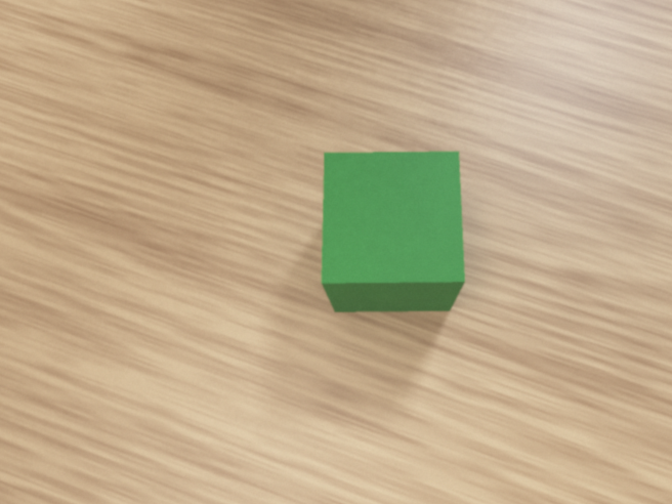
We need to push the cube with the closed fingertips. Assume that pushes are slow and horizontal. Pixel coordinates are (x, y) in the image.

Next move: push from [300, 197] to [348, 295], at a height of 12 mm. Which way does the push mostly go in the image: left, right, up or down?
down

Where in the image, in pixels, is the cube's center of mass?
[392, 238]

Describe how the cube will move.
It slides, and turns counterclockwise by about 15° (seen from above).
